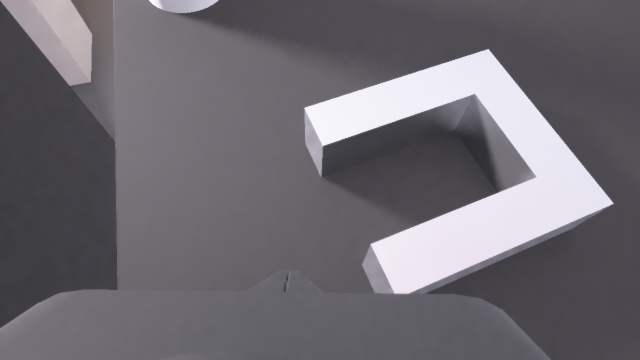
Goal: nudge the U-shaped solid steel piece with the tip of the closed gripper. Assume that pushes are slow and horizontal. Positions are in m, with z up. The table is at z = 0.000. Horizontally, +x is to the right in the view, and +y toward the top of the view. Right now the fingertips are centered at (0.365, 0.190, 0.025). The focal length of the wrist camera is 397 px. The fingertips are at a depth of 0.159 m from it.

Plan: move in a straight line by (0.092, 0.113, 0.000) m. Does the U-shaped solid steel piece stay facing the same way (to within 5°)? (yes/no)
no
